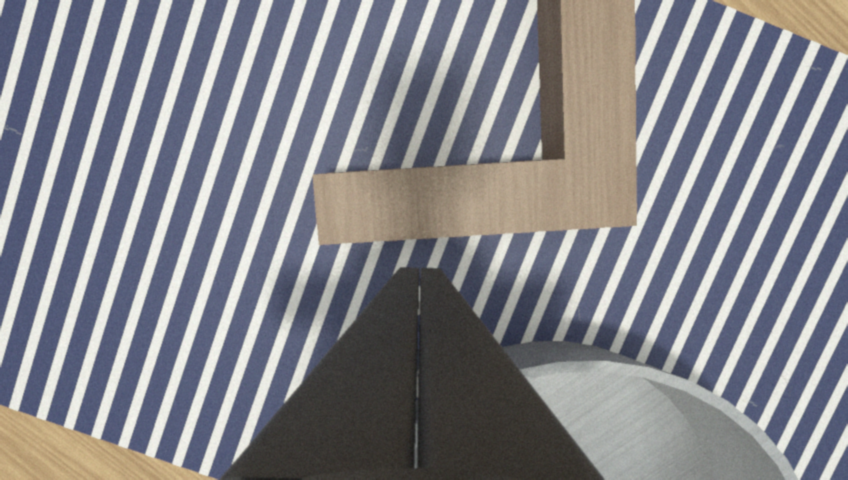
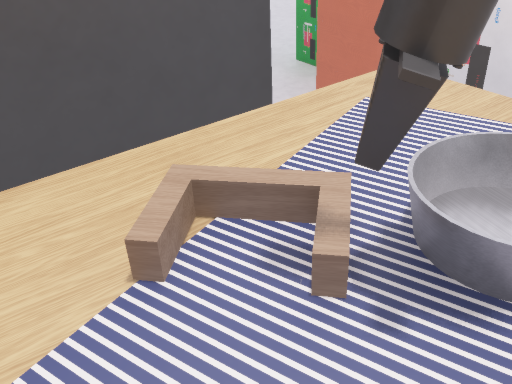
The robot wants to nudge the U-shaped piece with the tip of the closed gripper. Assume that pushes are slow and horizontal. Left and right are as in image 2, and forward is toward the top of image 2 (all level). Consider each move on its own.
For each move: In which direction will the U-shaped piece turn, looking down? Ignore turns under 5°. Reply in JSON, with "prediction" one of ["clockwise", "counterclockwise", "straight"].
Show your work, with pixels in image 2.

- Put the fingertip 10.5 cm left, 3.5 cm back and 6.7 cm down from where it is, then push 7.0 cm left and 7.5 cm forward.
Center of mass: (251, 212)
Path: (199, 293) to (115, 225)
Looking along the push, its line passes 7.8 cm left of the center of mass.
Pushing on the left turns it clockwise.
Answer: {"prediction": "clockwise"}

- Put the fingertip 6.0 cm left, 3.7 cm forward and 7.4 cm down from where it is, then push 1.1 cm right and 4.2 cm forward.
Center of mass: (251, 212)
Path: (269, 231) to (282, 199)
Looking along the push, its line passes 1.4 cm right of the center of mass.
Pushing on the right turns it counterclockwise.
Answer: {"prediction": "counterclockwise"}
